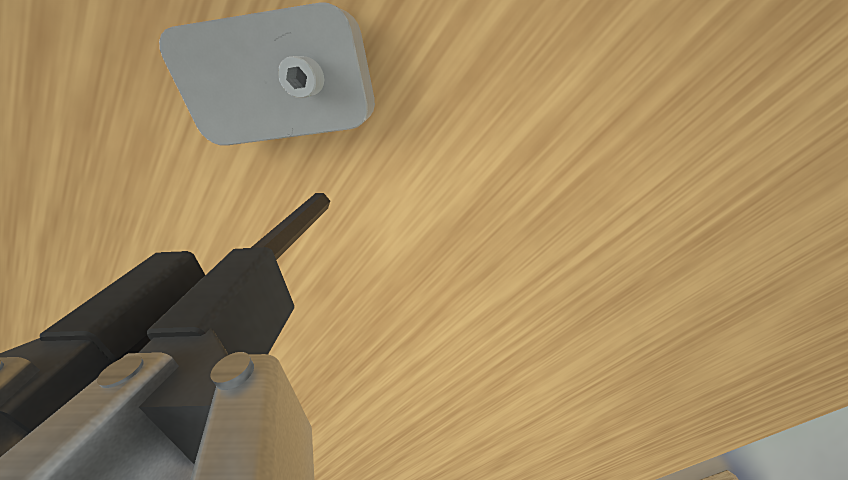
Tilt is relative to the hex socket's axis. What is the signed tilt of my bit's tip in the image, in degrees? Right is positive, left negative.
9°

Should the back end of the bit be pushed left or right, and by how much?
Right, 9°

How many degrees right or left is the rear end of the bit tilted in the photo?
9° left.

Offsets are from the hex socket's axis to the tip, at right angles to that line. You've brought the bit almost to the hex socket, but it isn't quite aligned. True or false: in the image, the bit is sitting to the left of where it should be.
False

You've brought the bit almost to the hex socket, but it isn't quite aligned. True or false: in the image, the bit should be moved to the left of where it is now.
True

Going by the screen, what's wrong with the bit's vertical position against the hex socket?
It's low
